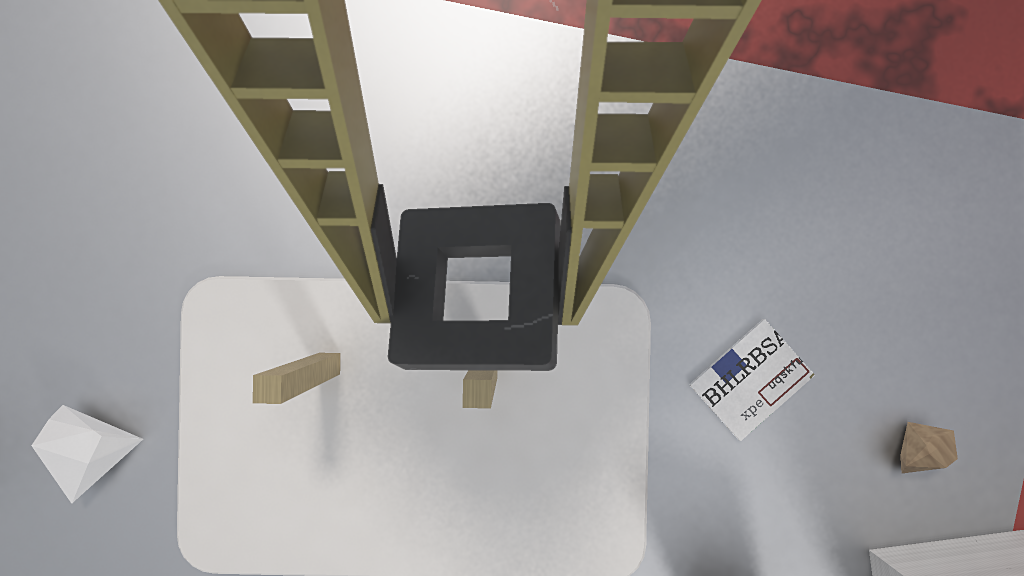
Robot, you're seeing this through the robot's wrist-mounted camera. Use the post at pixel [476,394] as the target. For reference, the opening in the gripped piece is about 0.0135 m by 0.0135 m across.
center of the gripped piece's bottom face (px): [480, 292]
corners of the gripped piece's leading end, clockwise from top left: [412, 221], [560, 215], [557, 371], [399, 370]
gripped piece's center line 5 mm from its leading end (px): [473, 284]
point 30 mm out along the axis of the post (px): [468, 417]
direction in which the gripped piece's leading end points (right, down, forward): [0.21, 0.28, 0.94]

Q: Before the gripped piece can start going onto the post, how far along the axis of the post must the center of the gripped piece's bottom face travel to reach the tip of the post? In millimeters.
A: Can't tell exactly from nearly end-on: roughly 38 to 56 mm. A side view would settle it.

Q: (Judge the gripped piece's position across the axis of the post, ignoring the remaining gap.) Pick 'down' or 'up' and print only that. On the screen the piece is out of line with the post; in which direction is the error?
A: up

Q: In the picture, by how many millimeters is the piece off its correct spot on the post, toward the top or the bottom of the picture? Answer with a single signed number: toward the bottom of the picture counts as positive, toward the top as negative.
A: -24.6 mm

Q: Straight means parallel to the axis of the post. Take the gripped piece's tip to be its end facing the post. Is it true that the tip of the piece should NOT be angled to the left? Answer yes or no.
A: no

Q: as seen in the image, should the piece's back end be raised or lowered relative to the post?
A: it should be lowered.

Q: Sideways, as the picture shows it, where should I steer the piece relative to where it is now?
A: Further left
